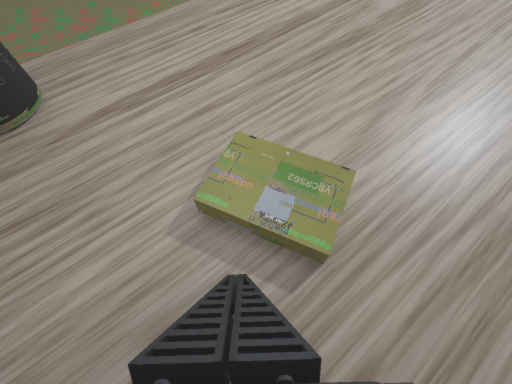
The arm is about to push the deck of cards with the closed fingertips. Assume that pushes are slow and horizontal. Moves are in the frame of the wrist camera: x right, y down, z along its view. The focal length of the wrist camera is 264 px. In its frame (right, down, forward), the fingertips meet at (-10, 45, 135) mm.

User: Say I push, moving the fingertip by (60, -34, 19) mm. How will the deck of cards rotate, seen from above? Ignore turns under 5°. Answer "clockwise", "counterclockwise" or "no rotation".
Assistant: counterclockwise

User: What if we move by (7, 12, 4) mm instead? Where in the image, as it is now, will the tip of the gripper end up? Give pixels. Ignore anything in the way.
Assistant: (251, 300)

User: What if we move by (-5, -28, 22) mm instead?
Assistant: (232, 220)

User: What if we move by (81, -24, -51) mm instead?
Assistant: (478, 256)
